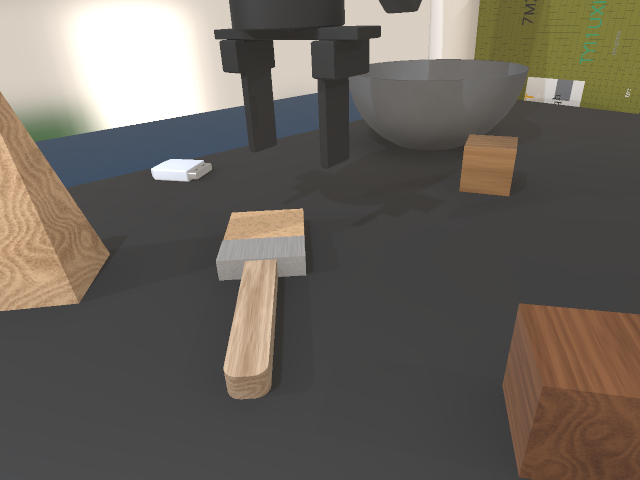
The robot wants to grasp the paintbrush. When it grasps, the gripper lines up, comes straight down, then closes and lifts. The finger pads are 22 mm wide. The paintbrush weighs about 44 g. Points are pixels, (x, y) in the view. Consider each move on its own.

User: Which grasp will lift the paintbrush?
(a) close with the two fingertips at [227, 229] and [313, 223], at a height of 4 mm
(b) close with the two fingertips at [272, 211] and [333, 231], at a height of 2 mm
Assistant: (a)

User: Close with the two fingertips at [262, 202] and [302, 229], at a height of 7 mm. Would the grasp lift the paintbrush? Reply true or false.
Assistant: false

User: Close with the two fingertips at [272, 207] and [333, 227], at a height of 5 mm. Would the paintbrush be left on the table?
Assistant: Yes

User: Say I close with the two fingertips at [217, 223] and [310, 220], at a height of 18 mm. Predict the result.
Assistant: The fingers miss it, and close on air.

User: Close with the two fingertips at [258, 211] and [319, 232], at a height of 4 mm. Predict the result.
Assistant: It slips out as the fingers close.

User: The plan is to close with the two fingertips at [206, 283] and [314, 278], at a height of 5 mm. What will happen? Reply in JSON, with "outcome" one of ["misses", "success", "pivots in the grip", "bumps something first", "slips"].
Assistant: {"outcome": "success"}

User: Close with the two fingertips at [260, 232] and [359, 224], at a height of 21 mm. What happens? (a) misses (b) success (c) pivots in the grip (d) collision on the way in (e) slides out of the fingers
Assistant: a

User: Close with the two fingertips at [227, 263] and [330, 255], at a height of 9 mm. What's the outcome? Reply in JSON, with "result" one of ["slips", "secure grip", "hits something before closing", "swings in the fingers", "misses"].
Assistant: {"result": "hits something before closing"}
